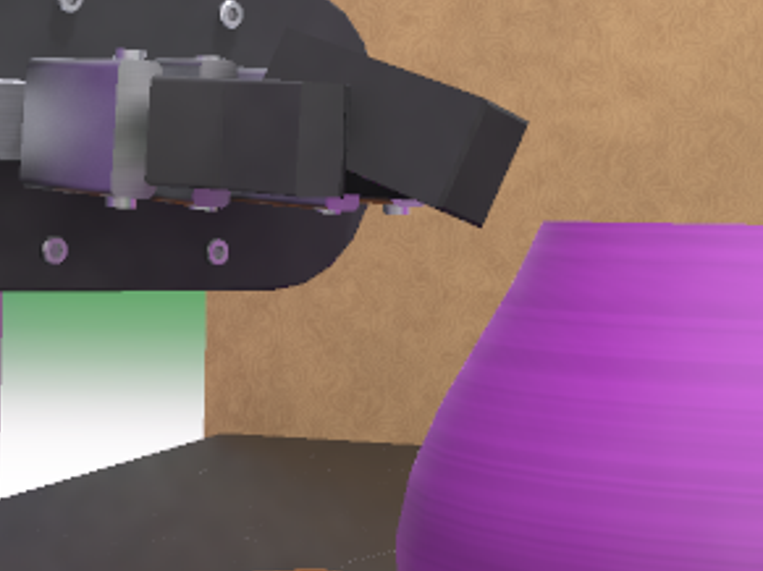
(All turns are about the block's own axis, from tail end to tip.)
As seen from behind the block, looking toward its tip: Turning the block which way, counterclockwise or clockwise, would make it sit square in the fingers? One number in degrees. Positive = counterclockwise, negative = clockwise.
-17

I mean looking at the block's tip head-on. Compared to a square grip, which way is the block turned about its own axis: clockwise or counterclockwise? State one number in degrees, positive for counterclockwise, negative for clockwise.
-17
